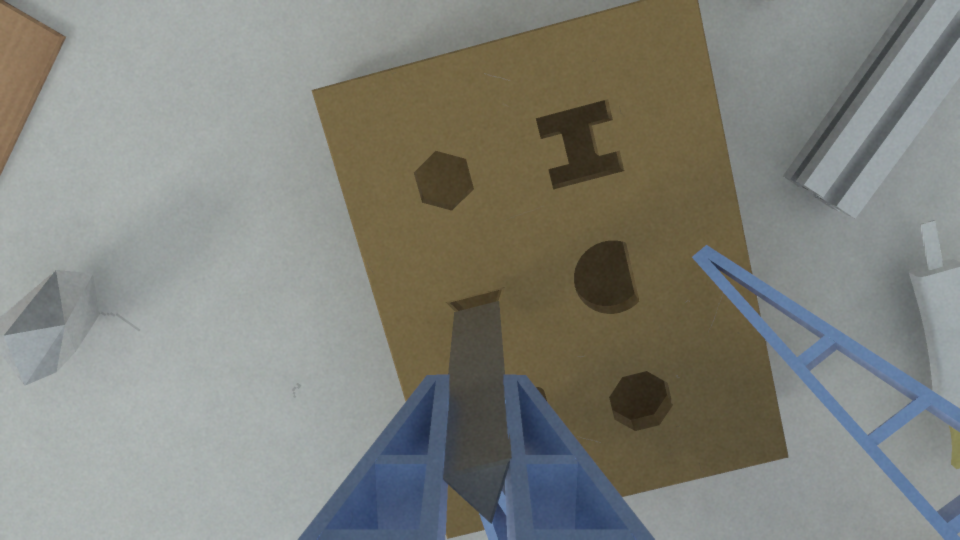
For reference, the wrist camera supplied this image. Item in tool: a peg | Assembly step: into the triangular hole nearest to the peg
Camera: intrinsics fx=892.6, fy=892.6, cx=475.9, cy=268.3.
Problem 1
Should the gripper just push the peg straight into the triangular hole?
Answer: Yes. It's lined up and straight, so guide it straight in.

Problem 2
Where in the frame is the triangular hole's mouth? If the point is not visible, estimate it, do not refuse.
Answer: (479, 311)

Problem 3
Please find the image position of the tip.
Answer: (480, 318)

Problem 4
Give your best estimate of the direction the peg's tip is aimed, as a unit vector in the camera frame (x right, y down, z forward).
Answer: [0.00, -0.23, 0.97]

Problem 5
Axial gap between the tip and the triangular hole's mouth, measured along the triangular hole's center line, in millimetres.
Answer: 4.8 mm

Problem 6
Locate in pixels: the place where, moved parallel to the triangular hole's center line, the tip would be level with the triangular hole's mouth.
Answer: (480, 312)

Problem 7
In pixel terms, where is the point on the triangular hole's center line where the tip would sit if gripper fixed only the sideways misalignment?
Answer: (479, 317)

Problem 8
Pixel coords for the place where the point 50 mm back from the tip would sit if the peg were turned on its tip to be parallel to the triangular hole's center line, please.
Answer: (480, 406)
